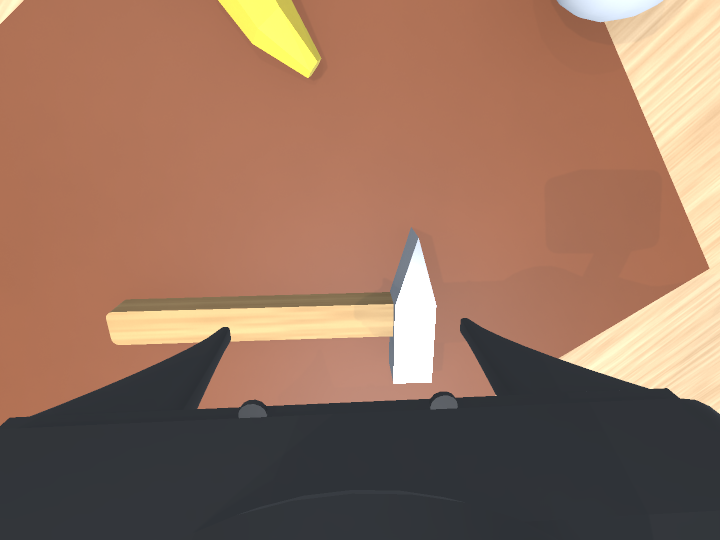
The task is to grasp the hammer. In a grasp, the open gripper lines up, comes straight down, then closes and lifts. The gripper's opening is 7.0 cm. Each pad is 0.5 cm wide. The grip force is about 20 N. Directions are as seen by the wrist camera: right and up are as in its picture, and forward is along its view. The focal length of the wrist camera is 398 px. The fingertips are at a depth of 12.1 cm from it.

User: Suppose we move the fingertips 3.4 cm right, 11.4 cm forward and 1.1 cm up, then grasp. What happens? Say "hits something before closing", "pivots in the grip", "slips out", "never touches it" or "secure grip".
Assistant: secure grip
